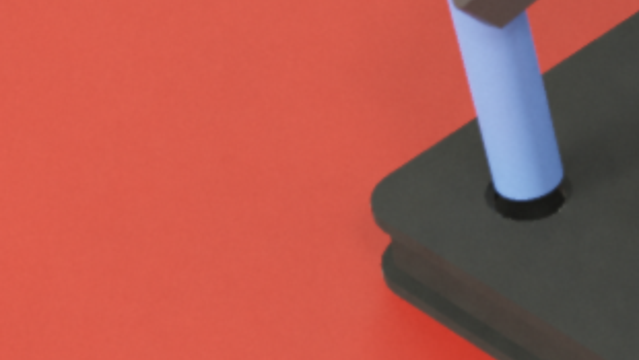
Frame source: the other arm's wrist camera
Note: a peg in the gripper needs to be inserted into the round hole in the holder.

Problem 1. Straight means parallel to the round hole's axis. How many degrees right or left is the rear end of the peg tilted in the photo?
5.7° left.
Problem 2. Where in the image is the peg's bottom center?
(528, 177)
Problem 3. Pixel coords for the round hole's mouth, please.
(528, 192)
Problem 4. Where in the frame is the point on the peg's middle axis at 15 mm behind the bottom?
(502, 68)
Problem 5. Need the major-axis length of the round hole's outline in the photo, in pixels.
73 px
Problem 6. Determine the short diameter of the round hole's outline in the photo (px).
46 px
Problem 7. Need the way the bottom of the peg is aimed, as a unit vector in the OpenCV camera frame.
[0.11, 0.76, 0.64]
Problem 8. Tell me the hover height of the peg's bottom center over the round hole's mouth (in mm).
2.2 mm
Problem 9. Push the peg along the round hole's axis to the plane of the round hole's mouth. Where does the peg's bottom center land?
(530, 192)
